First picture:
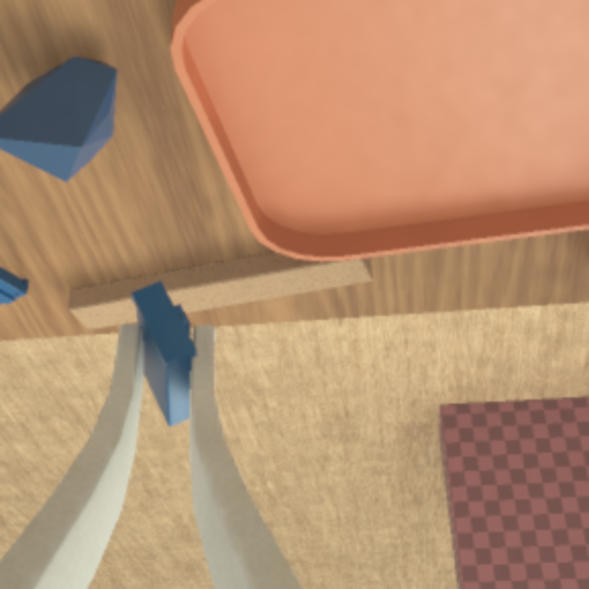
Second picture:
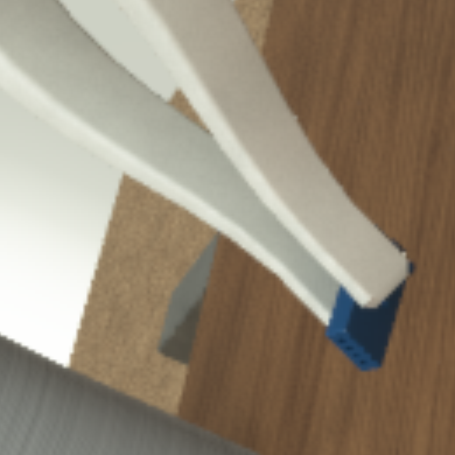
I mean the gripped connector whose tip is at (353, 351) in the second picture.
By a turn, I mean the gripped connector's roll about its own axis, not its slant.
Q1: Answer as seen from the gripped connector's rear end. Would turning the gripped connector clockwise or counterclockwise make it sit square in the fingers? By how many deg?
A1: Clockwise, 26.7°
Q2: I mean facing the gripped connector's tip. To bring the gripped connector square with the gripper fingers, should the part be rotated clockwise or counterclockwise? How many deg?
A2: Counterclockwise, 26.7°
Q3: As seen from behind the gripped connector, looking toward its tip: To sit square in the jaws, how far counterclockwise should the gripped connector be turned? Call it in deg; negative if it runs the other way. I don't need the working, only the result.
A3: -26.7
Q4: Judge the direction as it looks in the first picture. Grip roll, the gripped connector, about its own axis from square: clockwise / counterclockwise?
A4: Counterclockwise
